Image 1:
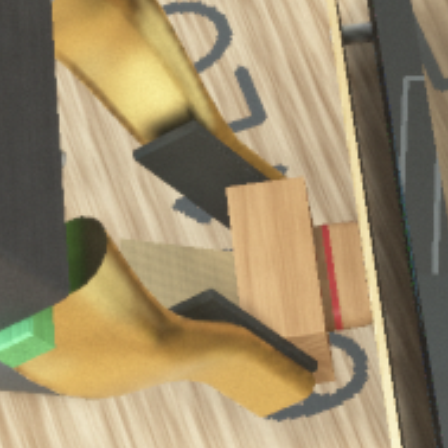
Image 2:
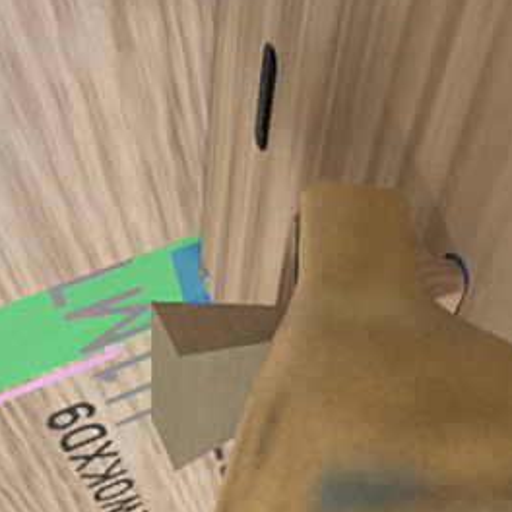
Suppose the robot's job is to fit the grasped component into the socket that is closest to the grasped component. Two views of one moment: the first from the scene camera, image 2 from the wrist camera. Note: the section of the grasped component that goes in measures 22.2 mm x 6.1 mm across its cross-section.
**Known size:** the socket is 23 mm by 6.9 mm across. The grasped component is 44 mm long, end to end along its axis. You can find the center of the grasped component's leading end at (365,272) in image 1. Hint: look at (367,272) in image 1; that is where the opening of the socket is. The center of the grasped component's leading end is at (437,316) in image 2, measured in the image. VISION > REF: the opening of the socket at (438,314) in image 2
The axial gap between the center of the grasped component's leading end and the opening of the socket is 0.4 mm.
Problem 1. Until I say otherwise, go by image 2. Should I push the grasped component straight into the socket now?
Yes. It's lined up and straight, so push it straight in.
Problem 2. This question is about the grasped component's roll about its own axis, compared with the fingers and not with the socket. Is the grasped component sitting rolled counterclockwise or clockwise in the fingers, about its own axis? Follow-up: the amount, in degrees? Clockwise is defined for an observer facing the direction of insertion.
Clockwise, 4°
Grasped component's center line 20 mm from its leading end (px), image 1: (258,287)
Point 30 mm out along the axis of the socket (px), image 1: (207,296)
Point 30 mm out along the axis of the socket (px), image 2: (262,362)
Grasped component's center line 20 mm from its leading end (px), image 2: (324,347)
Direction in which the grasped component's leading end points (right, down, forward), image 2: [0.88, -0.25, 0.40]
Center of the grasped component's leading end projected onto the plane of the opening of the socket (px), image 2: (439,315)
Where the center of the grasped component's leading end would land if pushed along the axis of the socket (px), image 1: (367,271)
